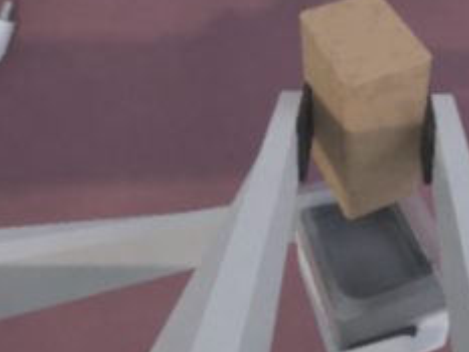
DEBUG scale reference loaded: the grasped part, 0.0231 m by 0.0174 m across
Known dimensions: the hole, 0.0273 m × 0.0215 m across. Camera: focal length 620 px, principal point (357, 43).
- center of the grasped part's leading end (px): (361, 167)
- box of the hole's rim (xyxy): [311, 174, 438, 298]
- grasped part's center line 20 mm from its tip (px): (362, 107)
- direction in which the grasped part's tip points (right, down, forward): [-0.01, 0.76, 0.65]
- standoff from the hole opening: 15.0 mm
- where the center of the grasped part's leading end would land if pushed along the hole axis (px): (360, 206)
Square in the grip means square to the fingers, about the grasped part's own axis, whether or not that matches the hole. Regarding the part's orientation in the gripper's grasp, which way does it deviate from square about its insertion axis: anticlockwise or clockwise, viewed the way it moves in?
Anticlockwise
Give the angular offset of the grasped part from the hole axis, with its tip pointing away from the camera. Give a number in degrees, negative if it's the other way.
0
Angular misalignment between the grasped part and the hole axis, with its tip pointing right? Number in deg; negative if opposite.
0
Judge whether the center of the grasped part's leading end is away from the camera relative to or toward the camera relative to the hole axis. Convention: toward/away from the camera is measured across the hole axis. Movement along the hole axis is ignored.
away
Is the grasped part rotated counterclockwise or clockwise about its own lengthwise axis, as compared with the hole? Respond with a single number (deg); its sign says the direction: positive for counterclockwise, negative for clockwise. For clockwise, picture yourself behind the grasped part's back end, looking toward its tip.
5
